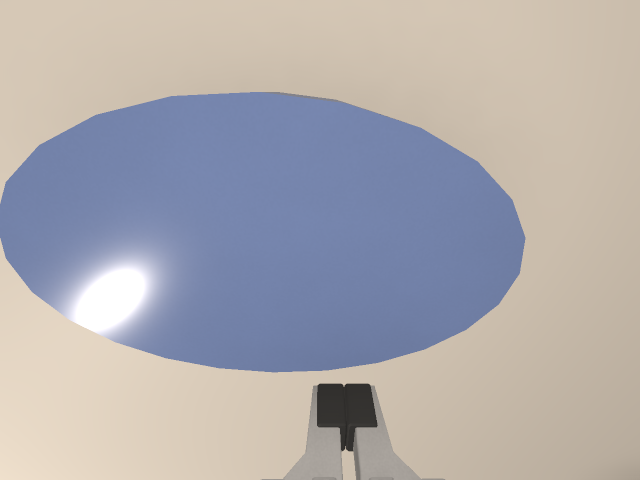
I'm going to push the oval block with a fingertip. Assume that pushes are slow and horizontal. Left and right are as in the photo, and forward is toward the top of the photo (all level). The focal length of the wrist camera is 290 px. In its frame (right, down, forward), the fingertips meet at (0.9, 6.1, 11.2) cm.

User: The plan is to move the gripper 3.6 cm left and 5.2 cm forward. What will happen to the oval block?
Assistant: It slides, and turns clockwise by about 15° (seen from above).

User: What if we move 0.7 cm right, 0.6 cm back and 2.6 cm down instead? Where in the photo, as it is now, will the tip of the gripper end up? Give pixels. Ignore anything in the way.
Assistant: (354, 353)

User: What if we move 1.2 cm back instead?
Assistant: (342, 415)

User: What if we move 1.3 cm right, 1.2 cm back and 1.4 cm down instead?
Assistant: (369, 384)
